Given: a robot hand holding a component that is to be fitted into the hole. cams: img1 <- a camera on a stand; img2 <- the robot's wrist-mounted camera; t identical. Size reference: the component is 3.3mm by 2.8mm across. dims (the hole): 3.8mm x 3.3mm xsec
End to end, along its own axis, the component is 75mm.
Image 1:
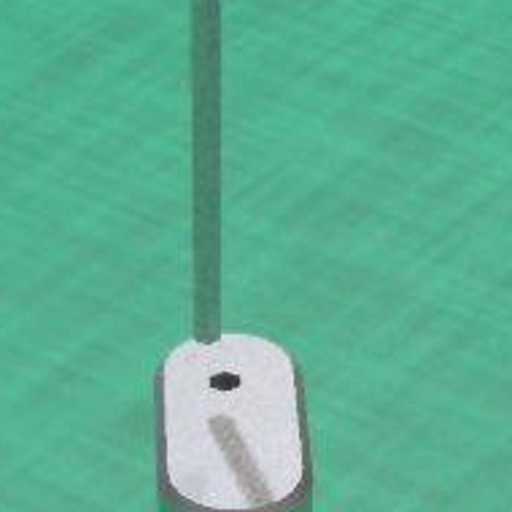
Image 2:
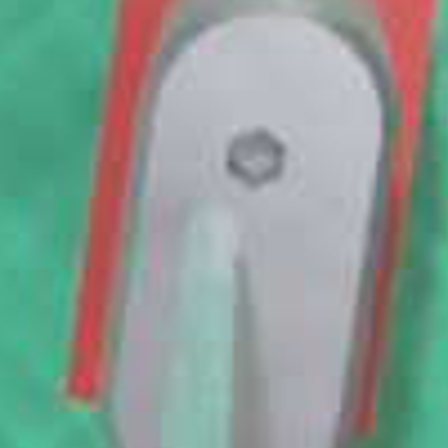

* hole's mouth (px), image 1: [224, 381]
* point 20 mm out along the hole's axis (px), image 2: [250, 238]
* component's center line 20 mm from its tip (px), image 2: [206, 317]
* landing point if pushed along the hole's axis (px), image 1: [207, 397]
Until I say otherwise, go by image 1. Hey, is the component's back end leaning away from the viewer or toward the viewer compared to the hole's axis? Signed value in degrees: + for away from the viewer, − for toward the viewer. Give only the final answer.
1
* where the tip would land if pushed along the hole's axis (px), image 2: [218, 198]
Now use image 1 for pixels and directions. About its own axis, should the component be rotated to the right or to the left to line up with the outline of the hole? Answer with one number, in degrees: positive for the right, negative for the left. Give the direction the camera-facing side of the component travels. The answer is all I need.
-9
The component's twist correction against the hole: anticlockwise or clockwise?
The twist correction is clockwise.
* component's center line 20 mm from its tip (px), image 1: [206, 179]
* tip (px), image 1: [206, 338]
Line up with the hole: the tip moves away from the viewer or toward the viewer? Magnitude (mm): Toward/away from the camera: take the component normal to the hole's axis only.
2.9 mm away
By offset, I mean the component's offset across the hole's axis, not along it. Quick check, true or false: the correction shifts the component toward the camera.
False
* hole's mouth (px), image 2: [256, 158]
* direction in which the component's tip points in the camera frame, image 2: [-0.08, -0.10, 0.99]
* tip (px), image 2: [214, 229]
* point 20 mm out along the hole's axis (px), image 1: [222, 229]
